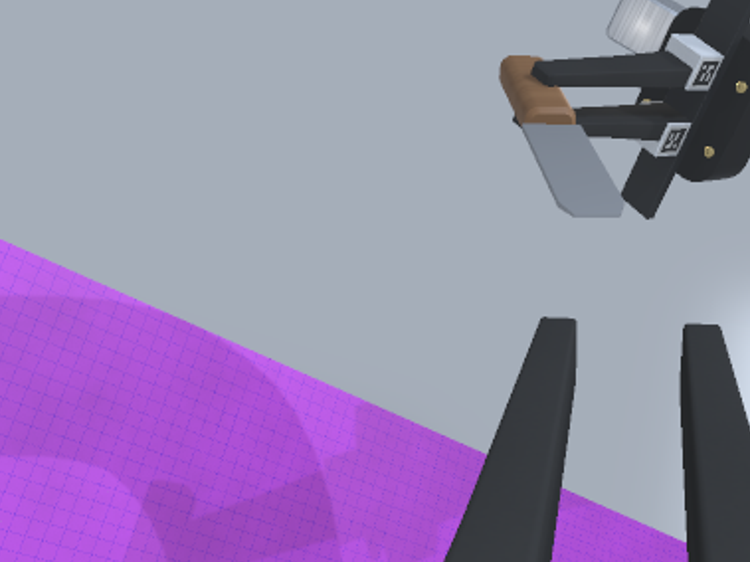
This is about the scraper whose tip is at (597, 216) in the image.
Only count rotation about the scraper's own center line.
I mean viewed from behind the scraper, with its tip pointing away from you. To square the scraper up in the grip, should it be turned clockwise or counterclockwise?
Counterclockwise

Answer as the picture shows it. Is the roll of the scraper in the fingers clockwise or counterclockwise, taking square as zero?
Counterclockwise

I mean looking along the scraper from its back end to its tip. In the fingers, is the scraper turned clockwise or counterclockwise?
Clockwise

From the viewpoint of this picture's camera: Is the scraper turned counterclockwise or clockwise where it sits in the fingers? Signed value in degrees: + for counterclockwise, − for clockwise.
14
